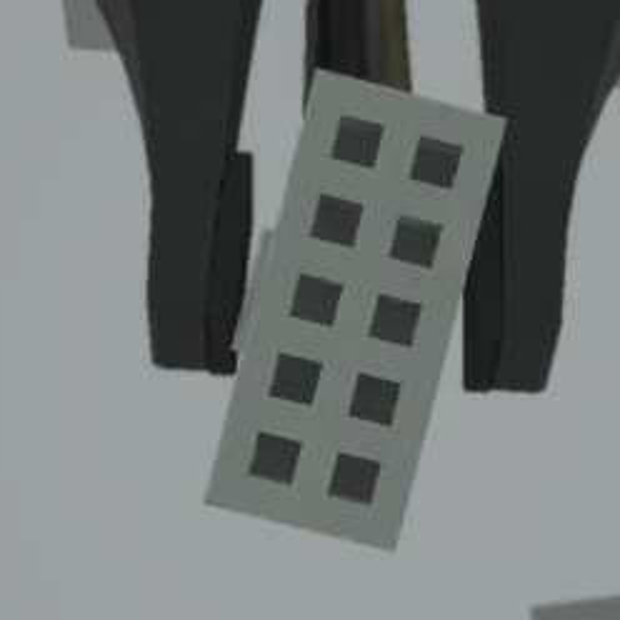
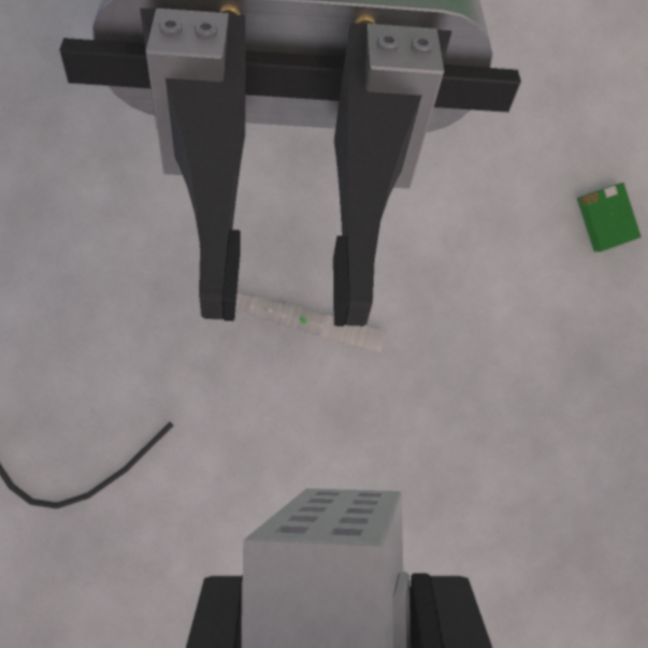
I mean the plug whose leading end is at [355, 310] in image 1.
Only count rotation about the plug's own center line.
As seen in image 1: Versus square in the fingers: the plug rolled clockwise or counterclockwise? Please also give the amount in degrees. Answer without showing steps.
clockwise, 11°
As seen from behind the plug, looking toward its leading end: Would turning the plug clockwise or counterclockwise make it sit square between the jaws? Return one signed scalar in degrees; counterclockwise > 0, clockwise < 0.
-11
